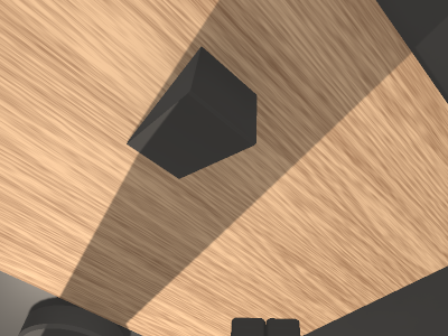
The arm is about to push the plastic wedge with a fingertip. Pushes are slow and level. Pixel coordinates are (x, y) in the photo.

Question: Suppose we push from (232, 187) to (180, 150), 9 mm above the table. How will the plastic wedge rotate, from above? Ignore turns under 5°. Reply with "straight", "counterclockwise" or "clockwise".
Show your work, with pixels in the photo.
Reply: In the photo, it goes mostly left.
The center of mass is at (197, 121). Projected to the push's height, it's at (198, 114).
The push's line passes below the center of mass.
Pushing left, below the center of mass, turns it clockwise.
Answer: clockwise
